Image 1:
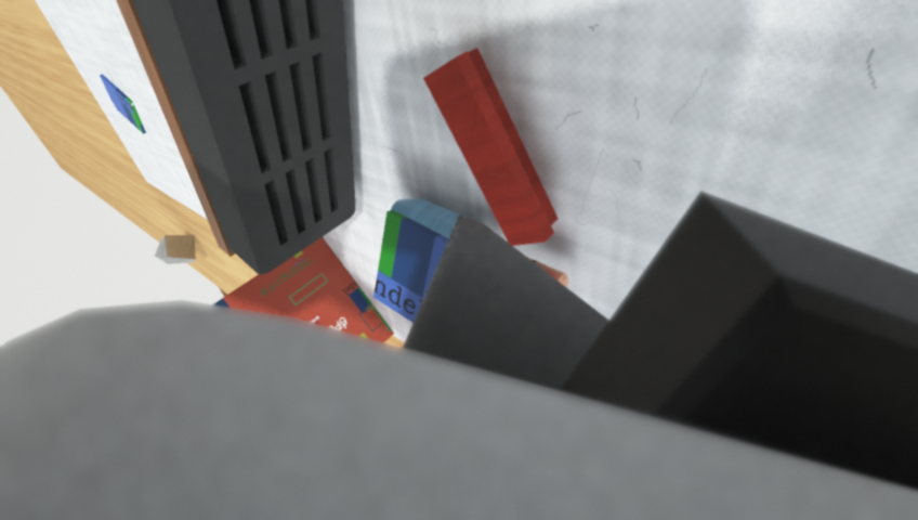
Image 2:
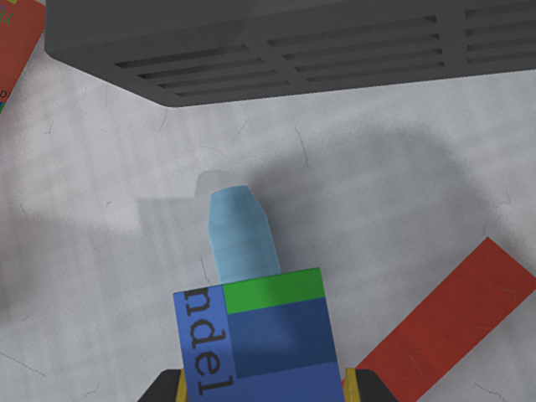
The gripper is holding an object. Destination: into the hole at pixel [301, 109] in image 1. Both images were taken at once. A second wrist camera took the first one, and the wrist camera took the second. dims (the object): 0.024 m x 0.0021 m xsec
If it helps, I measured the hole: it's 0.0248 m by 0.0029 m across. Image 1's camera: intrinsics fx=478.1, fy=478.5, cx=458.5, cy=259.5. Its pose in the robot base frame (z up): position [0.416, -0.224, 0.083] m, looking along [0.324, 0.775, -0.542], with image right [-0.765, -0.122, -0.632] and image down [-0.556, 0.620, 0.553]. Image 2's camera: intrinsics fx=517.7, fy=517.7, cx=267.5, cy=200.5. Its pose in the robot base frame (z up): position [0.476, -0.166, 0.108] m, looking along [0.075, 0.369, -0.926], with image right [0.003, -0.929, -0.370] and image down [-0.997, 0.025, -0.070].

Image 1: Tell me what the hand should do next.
Tilt the object's back end 7° toward the bottom of the picture and 8° to the far side, pivoting on its leading end. Turn it 22° counterclockwise, as seen from its back end. Shift the object 17 mm toward the top of the picture and 10 mm to the near side. Then guide it straight in.
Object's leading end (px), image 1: (382, 254)
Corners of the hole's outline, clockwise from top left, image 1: (289, 65), (299, 61), (312, 147), (303, 151)
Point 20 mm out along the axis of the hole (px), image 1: (357, 148)
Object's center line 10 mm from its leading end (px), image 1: (412, 272)
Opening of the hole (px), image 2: (365, 61)
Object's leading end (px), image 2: (246, 279)
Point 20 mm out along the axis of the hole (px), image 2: (366, 178)
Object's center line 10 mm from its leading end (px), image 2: (257, 342)
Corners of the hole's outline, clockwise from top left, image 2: (293, 67), (441, 48), (442, 54), (298, 72)
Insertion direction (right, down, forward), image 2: [0.00, -1.00, 0.07]
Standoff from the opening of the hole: 37 mm
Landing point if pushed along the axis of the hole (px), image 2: (248, 58)
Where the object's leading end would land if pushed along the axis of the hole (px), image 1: (285, 179)

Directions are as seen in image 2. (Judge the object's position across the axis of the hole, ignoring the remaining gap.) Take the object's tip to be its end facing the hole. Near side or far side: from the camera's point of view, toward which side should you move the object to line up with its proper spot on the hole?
Far side

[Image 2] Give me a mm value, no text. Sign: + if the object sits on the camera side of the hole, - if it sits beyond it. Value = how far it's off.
3

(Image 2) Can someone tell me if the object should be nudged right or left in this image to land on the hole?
It should be nudged right.

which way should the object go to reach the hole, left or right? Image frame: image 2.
right
